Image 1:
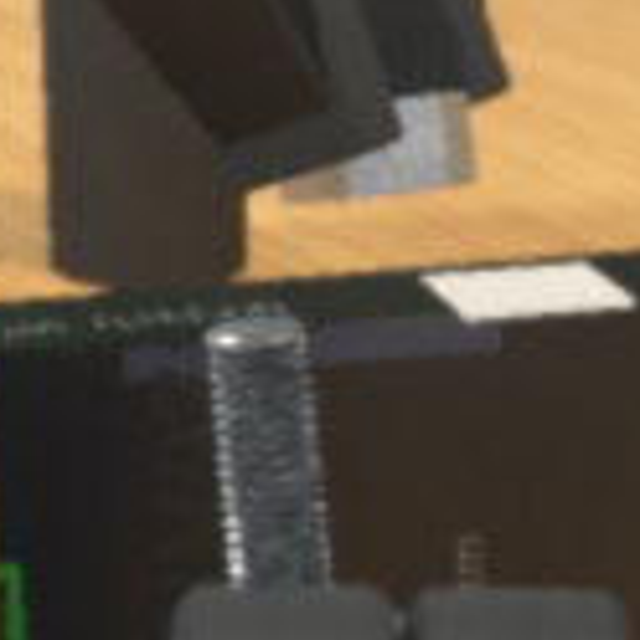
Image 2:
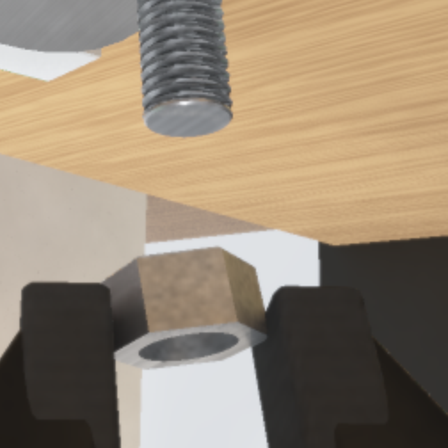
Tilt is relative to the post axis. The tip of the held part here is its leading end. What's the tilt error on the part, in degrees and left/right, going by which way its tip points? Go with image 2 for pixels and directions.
7° left
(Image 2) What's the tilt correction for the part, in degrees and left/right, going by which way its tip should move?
7° right
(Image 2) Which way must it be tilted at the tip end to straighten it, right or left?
right
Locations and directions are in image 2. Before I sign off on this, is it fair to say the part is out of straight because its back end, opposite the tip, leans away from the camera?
No
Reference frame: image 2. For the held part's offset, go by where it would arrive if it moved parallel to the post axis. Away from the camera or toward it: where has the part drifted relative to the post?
Away from it
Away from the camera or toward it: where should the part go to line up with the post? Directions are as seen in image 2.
Toward it
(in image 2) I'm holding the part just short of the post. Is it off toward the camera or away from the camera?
It's off away from the camera.
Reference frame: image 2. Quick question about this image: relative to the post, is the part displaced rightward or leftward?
It's displaced leftward.
